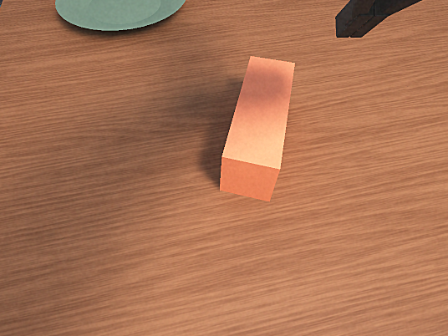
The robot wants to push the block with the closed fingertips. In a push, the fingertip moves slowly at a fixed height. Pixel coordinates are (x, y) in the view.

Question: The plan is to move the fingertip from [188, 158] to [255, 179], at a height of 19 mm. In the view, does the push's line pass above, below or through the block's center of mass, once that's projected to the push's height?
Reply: Below it

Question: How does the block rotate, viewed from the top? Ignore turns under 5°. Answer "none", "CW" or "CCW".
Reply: CCW
